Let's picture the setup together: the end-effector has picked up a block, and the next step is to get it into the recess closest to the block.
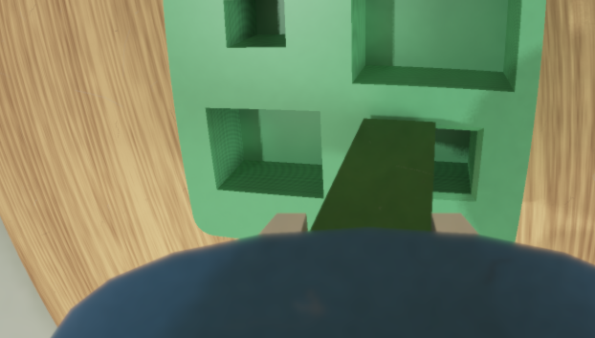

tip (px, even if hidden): [399, 142]
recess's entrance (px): [429, 163]
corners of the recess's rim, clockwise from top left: [384, 127], [477, 132], [471, 196], [383, 191]
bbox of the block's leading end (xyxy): [366, 119, 433, 164]
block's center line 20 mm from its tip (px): [392, 169]
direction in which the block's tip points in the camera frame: [0.14, -0.40, 0.90]
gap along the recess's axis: 3 mm
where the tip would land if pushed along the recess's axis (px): [400, 138]

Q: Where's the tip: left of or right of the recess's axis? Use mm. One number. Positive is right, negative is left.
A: -11

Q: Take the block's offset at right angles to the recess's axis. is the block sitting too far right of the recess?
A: no

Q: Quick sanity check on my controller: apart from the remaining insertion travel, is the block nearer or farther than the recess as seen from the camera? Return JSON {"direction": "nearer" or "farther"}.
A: {"direction": "nearer"}

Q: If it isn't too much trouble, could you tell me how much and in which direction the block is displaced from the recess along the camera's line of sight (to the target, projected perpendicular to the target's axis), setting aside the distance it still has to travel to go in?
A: 7 mm toward the camera

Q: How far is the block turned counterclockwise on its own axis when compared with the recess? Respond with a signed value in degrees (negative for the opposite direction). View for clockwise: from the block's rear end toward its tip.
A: 0
